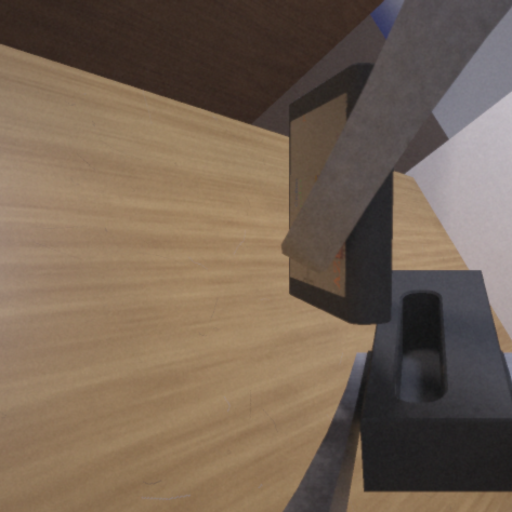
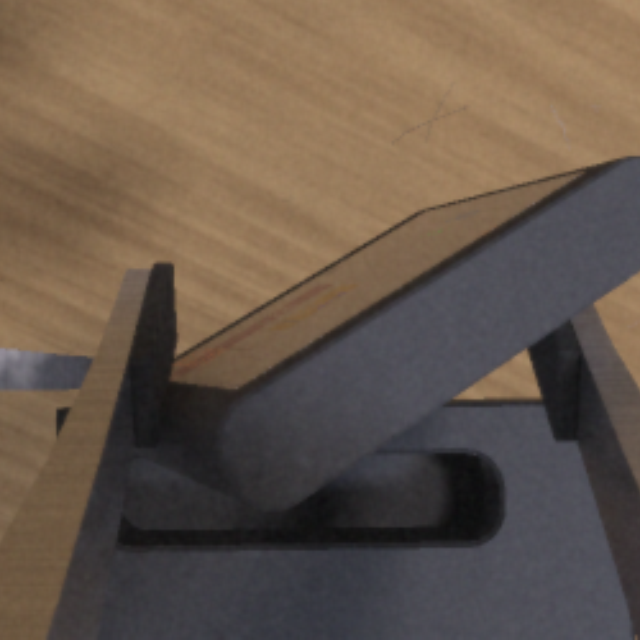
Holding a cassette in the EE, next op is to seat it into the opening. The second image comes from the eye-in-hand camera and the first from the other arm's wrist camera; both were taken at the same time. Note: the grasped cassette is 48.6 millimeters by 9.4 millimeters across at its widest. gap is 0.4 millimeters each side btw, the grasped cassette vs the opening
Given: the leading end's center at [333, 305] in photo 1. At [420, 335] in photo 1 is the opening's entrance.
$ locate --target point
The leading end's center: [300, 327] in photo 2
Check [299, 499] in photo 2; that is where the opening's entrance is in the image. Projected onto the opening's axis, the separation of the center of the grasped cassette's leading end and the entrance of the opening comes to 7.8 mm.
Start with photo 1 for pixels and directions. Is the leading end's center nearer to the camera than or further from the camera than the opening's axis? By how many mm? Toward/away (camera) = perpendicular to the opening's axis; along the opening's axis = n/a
further, 2.5 mm
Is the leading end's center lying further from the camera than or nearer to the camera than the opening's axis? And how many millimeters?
further, 2.5 mm
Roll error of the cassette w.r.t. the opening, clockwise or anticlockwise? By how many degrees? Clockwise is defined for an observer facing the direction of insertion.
anticlockwise, 29.3°
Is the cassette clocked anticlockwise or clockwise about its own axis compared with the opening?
anticlockwise
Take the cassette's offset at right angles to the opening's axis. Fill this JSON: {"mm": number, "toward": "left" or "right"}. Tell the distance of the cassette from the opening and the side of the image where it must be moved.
{"mm": 20.3, "toward": "right"}
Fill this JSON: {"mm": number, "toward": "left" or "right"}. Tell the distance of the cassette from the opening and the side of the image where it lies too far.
{"mm": 20.3, "toward": "left"}
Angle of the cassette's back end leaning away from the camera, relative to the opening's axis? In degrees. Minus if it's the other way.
17.9
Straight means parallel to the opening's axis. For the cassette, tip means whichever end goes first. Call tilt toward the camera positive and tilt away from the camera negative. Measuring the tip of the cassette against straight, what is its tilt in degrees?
+17.9°
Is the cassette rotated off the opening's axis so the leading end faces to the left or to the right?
left
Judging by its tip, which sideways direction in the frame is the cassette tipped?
Left
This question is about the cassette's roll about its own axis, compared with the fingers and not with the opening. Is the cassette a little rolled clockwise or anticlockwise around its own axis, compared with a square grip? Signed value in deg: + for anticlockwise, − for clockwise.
29.1
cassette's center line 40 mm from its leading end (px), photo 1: [334, 133]
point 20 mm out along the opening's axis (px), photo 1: [420, 258]
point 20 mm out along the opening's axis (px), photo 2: [295, 518]
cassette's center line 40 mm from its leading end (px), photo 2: [427, 321]
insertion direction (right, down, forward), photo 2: [0.01, 0.26, 0.97]
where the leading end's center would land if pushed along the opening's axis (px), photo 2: [301, 329]
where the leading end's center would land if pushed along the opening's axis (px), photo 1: [335, 334]
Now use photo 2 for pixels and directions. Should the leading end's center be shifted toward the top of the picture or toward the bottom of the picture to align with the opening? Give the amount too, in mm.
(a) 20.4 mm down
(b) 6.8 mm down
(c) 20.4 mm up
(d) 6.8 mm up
a
